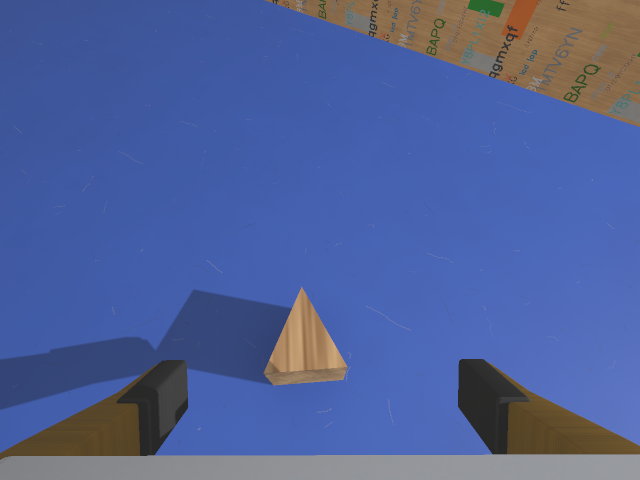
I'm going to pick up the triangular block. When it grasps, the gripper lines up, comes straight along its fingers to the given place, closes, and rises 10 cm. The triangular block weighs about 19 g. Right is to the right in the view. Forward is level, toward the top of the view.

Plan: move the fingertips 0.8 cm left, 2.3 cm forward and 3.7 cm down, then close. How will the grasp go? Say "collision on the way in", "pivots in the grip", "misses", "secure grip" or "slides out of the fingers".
slides out of the fingers

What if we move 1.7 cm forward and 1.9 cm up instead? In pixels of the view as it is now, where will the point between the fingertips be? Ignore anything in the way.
(322, 318)

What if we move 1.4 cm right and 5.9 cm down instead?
(351, 401)

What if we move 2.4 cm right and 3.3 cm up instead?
(418, 364)
